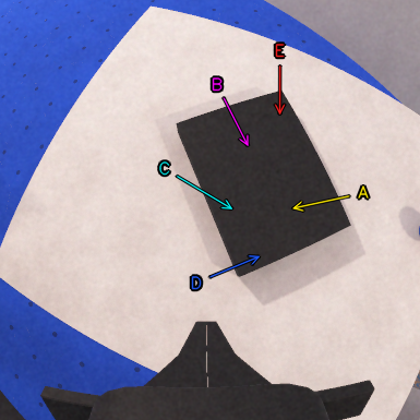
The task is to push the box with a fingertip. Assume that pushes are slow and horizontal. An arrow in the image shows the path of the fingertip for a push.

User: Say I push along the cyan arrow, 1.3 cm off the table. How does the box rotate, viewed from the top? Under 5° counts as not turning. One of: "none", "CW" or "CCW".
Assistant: CCW
